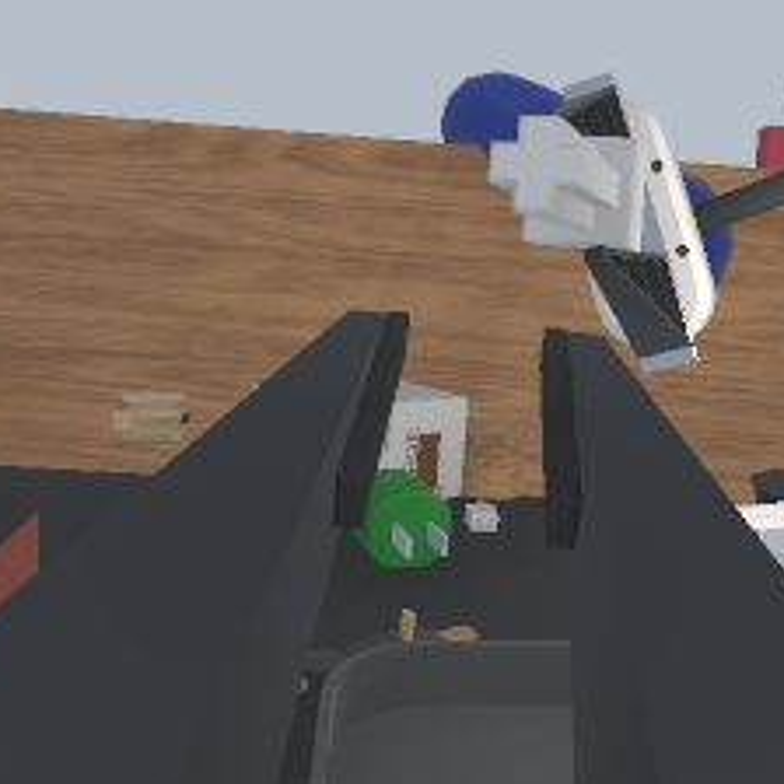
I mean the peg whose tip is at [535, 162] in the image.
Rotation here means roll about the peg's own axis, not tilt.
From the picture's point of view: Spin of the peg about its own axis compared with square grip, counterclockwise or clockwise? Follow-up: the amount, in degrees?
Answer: Clockwise, 20°
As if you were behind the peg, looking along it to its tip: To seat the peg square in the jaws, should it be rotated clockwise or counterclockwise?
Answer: Clockwise
